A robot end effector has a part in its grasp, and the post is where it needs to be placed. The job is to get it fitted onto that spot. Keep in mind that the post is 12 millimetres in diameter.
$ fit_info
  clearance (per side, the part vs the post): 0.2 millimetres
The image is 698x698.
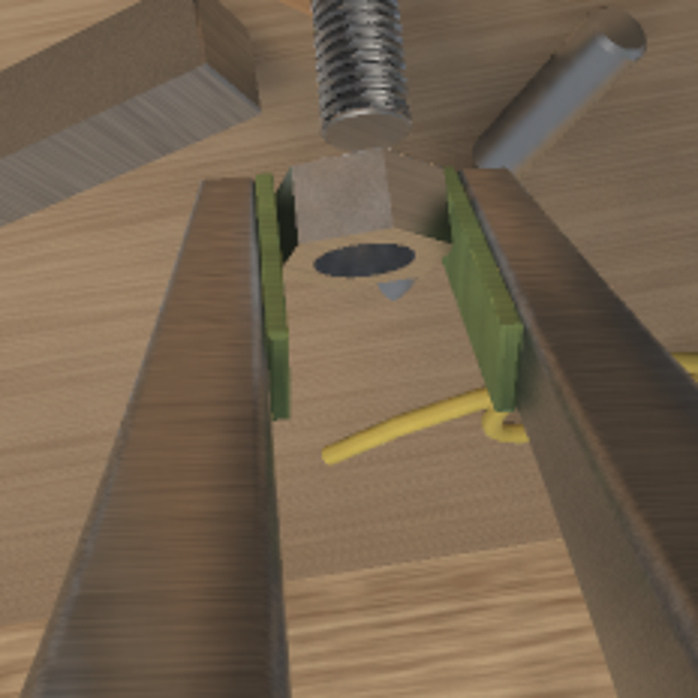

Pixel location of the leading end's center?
(354, 183)
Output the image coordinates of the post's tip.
(367, 133)
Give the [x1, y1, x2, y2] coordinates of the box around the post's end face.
[322, 112, 412, 152]
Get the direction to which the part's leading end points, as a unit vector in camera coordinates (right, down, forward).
[-0.06, -0.89, 0.45]
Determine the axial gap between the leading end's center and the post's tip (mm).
6.8 mm
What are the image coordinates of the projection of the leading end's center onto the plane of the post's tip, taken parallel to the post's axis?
(350, 134)
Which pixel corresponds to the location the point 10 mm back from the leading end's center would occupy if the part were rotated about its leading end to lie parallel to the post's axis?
(361, 259)
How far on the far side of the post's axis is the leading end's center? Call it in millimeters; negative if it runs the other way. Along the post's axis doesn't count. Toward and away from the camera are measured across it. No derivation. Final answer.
+0.1
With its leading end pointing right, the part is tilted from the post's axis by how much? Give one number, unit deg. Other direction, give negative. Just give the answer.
-2
